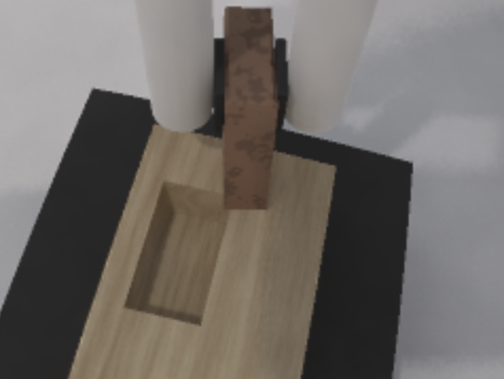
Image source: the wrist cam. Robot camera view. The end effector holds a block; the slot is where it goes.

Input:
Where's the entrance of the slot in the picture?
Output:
(181, 249)

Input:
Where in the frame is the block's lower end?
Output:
(243, 162)

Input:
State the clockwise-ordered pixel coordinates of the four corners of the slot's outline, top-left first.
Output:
(163, 180), (233, 196), (200, 325), (123, 307)

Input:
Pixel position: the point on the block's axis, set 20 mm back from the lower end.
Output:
(247, 98)

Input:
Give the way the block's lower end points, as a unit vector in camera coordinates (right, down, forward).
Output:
[0.00, 0.41, 0.91]

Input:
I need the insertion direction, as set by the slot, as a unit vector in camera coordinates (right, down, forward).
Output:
[-0.10, 0.44, 0.89]

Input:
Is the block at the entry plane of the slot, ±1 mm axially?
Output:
Yes

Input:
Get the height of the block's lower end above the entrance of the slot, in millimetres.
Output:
0.9

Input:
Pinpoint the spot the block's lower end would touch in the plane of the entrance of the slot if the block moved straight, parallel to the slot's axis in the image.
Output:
(243, 165)

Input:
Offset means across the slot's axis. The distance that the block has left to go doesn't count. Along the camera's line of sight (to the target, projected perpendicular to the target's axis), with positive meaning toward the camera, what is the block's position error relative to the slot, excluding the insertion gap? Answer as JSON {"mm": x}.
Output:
{"mm": -22.5}

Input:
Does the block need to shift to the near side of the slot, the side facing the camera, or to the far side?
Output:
near

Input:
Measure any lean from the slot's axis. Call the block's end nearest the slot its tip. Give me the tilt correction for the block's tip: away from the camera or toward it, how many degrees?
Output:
Toward the camera, 3°

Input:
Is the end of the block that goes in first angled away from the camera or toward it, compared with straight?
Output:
away

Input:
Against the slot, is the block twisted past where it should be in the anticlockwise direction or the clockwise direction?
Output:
anticlockwise

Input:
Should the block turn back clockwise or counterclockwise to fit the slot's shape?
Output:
clockwise

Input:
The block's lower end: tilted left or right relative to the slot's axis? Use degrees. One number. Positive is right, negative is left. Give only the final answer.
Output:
5

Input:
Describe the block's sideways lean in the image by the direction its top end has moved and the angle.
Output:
Left, 5°

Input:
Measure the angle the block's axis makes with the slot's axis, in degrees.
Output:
6
